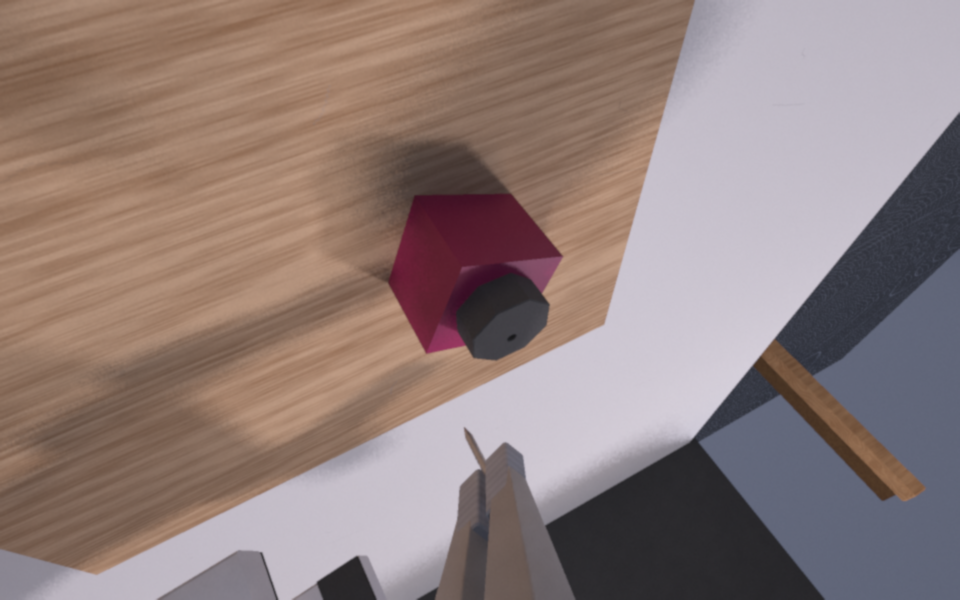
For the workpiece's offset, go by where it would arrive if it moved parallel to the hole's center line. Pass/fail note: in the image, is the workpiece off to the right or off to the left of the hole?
Off to the left
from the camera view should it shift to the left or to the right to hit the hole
to the right
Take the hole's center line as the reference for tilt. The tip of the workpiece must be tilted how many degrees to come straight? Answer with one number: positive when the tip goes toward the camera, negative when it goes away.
+13°
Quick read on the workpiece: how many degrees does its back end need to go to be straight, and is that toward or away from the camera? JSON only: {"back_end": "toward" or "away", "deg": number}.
{"back_end": "away", "deg": 13}
